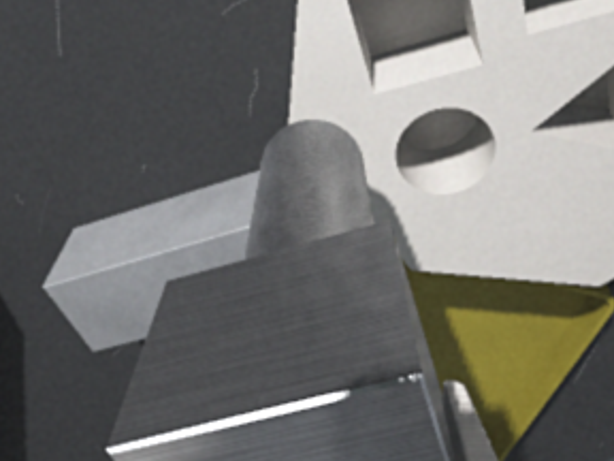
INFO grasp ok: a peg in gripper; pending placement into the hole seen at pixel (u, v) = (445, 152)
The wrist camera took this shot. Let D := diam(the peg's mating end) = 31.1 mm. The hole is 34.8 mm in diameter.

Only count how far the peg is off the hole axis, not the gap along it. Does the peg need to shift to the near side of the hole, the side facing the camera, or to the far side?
far

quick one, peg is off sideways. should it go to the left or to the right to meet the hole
to the right

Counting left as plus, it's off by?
43 mm

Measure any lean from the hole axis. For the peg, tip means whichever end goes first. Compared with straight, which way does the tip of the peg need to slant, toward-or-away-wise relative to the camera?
Toward the camera

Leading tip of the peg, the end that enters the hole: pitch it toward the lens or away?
Toward the lens

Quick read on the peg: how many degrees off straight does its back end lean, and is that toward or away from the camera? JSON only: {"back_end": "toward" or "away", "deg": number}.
{"back_end": "toward", "deg": 7}

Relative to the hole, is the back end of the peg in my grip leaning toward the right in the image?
Yes

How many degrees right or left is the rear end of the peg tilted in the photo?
3° right.
